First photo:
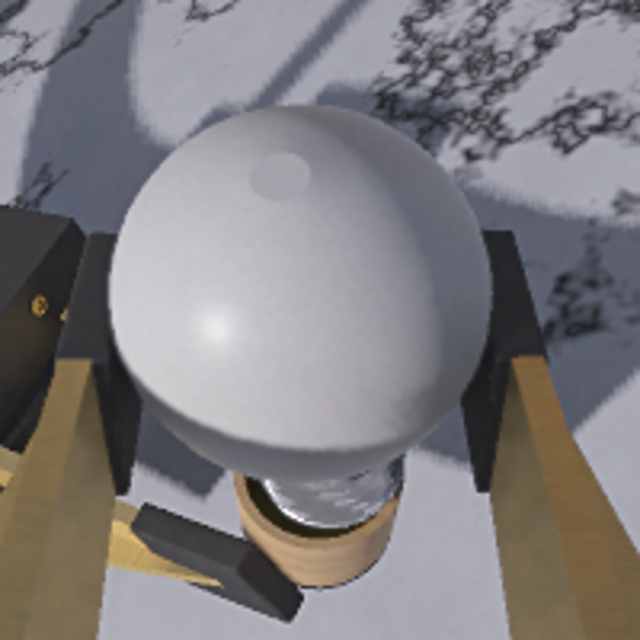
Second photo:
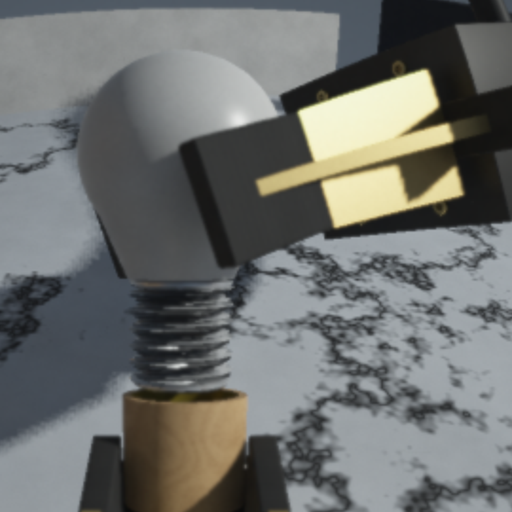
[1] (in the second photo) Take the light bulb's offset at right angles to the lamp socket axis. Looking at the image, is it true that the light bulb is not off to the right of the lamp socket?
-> Yes

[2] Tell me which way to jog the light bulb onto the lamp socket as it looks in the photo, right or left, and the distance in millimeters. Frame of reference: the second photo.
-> Right, 1 millimeter

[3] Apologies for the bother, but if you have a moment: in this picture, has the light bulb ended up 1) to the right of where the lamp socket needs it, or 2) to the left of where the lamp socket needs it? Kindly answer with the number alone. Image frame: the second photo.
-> 2

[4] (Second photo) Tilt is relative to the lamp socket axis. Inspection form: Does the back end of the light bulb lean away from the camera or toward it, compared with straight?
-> The back end leans 6° toward the camera.

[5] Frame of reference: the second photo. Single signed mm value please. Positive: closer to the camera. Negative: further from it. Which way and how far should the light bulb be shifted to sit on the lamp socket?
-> 2

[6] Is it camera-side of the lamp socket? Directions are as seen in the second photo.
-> No.

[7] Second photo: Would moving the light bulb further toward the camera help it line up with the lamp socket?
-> Yes
